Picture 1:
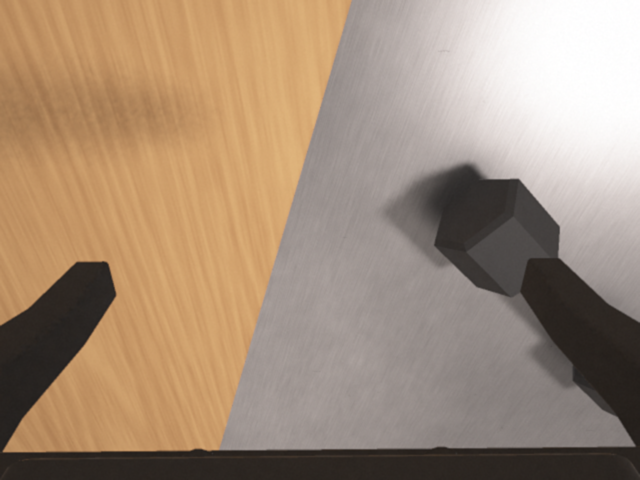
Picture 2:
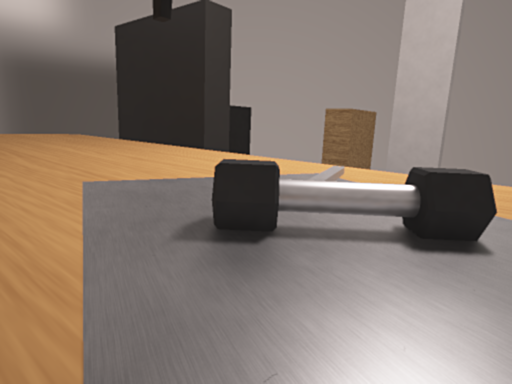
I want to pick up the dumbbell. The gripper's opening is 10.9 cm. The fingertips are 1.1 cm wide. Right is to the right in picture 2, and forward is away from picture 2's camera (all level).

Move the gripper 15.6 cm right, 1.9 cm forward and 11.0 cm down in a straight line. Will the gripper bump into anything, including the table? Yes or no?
No
